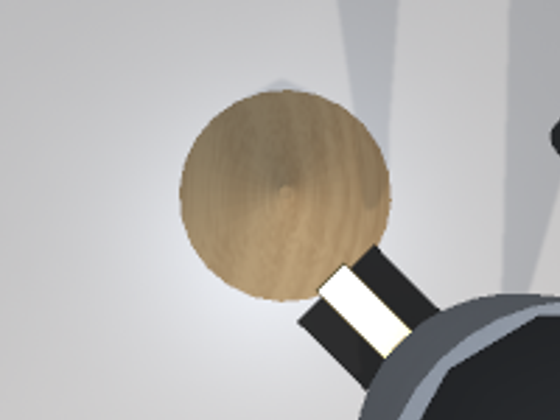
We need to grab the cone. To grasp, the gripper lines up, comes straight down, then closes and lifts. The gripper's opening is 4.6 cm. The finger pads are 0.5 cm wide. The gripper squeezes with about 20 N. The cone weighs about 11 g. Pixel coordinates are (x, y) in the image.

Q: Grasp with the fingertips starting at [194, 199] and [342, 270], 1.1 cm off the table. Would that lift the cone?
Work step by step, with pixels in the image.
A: Way in: clear.
The fingers overlap it by 0.2 cm from their tips.
They meet a corner or a slope.
That's too steep for friction to hold.
Answer: No.
